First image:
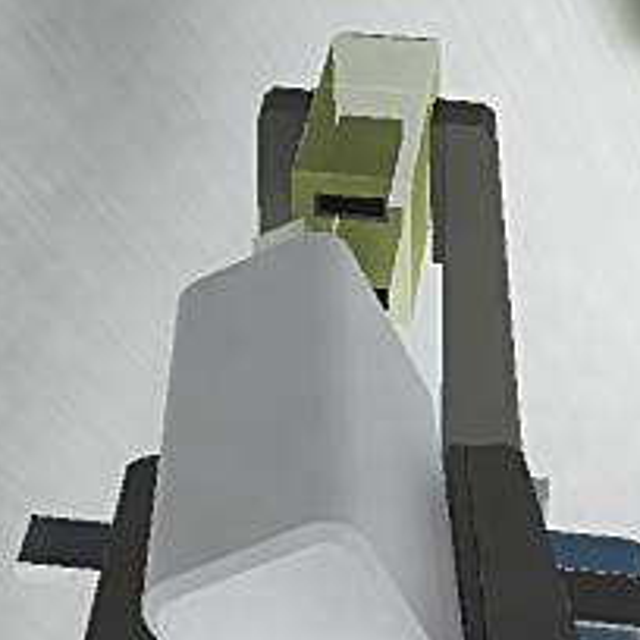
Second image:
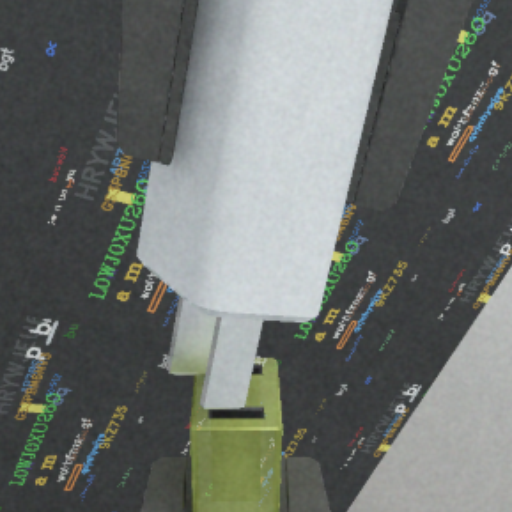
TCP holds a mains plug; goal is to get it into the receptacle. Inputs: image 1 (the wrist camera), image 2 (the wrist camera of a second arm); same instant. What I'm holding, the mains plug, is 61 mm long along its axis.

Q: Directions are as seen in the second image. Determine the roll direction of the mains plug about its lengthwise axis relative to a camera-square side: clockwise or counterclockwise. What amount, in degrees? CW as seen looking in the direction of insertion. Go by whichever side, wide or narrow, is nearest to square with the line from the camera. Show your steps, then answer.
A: Across its tip, its midline runs from [184, 390] to [223, 390]
Square to the camera, that would run from [182, 386] to [225, 394]
So it's rolled about 28° counterclockwise
So: 28° counterclockwise
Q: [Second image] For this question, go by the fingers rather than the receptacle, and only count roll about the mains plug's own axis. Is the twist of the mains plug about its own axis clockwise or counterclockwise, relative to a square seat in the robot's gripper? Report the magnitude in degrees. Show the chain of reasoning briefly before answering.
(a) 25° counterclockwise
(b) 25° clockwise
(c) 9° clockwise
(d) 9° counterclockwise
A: Across its tip, its midline runs from [184, 390] to [223, 390]
Square in the fingers, that would run from [182, 386] to [225, 393]
So it's rolled about 25° counterclockwise
So: a
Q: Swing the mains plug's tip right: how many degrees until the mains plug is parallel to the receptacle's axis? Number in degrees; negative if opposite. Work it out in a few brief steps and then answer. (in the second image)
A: Tip at [203, 390]
50 mm back along its center line: [274, 28]
If it were straight, that would be at [197, 22]
The difference has a component of 78.7 px right
At about 8.24 px/mm, that's 78.7 / 8.24 = 9.6 mm
Its rear end leans asin(9.6 / 50) = 11° that way, so its tip points left
So: 11
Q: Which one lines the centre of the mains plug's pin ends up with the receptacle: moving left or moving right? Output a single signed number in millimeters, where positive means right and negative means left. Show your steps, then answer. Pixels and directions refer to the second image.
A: Tip at [203, 390], receptacle at [236, 390]
Gap along the axis ≈ 1.5 mm
Pushed straight in, it lands at [203, 398]
Its miss has a component of 32.7 px left
Scale that way ≈ 6.76 px/mm
Offset = 32.7 / 6.76 = 4.8 mm
So: 4.8
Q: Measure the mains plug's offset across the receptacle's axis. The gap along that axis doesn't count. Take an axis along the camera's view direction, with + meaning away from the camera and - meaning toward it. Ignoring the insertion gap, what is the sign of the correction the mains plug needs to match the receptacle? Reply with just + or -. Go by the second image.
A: +
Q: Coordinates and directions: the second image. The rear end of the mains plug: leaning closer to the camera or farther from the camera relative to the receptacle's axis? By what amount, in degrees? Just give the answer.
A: 10° farther
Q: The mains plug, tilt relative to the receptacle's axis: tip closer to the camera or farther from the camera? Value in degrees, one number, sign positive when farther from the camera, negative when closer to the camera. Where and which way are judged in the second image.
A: -10
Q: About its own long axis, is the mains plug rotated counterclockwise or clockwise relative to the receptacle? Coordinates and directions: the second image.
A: Counterclockwise
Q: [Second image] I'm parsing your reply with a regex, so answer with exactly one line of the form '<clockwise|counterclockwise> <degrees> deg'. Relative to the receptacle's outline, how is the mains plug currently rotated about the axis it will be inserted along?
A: counterclockwise 25 deg
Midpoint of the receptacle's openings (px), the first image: [352, 253]
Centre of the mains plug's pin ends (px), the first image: [308, 276]
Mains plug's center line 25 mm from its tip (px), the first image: [310, 408]
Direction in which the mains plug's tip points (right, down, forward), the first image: [-0.07, -0.55, 0.83]
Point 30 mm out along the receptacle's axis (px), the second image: [237, 195]
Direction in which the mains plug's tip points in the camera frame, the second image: [-0.22, 0.91, 0.35]
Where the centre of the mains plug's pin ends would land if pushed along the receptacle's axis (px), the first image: [310, 268]
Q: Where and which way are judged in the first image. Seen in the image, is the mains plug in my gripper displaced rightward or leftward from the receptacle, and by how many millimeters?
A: Leftward, 4.1 mm
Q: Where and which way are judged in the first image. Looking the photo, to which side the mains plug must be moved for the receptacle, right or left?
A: Right
